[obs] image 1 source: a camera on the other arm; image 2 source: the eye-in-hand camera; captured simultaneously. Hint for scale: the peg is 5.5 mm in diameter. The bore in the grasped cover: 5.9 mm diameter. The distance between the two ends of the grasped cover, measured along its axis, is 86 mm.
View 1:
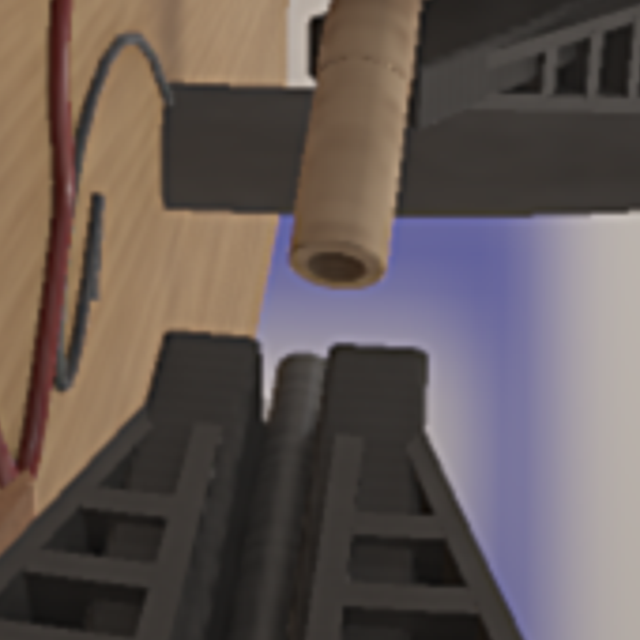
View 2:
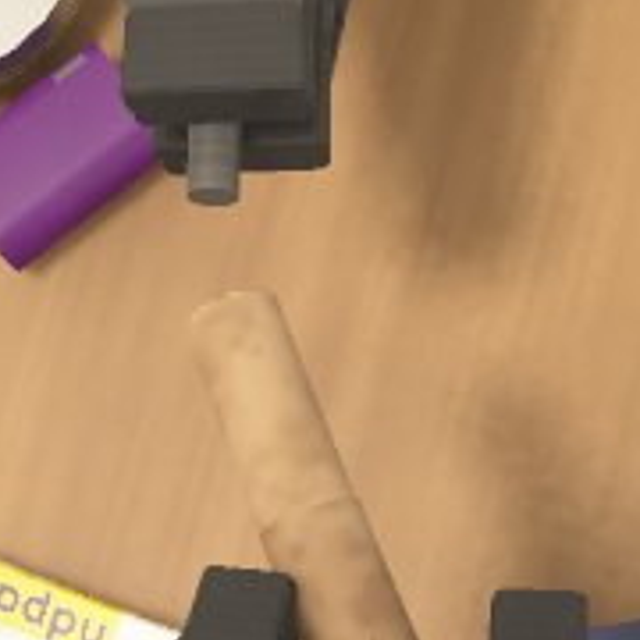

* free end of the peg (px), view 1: (305, 373)
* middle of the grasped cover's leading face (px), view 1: (336, 267)
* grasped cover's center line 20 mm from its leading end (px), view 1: (359, 103)
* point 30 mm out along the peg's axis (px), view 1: (336, 180)
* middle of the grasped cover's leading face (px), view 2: (230, 311)
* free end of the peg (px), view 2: (212, 197)
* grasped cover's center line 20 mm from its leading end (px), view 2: (301, 498)
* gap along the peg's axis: 12.7 mm
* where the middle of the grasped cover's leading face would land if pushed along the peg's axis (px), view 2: (232, 190)
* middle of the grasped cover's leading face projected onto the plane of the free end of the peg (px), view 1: (323, 356)

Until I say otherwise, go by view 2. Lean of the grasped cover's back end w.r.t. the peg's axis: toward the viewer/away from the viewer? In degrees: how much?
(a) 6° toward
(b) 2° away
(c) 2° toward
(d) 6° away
a

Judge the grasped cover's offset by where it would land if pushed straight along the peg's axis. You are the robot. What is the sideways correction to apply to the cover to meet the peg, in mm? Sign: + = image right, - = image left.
-1.9 mm

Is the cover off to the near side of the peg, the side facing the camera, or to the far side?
near
